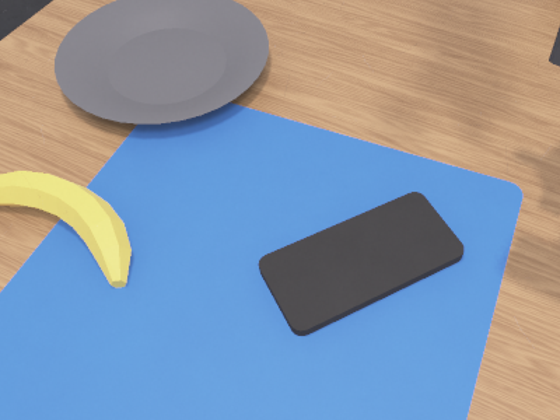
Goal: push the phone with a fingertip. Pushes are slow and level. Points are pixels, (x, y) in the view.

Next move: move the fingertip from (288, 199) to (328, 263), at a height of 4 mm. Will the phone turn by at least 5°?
Yes.
